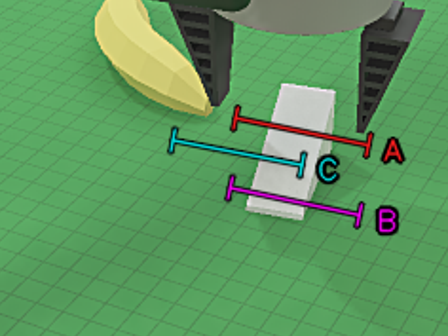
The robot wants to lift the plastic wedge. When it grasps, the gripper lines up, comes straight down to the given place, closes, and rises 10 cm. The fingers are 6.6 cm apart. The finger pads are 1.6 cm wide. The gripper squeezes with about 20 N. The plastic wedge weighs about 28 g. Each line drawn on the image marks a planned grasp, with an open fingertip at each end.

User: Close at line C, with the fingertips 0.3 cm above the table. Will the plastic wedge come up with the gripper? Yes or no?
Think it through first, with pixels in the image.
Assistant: Open fingertips: (172, 140) and (301, 165)
Way in: a finger hits the plastic wedge at (308, 116).
Answer: No
